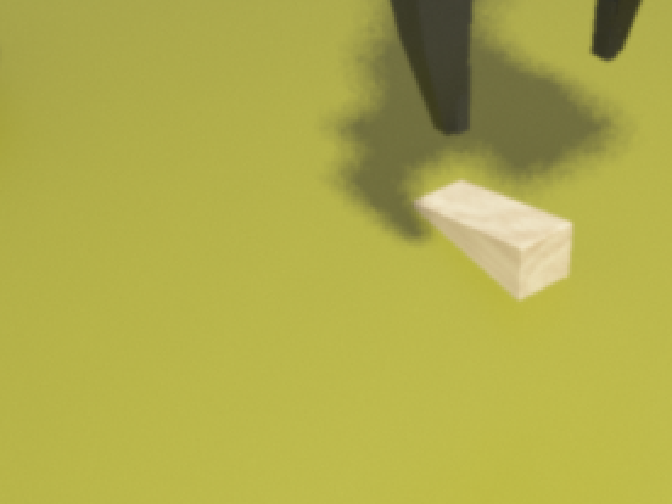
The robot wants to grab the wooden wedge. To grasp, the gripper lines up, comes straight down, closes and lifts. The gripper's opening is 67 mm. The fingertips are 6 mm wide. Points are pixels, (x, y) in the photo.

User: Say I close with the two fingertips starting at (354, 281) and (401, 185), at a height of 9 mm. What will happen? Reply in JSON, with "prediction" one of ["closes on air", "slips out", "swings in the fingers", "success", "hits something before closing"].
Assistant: {"prediction": "closes on air"}
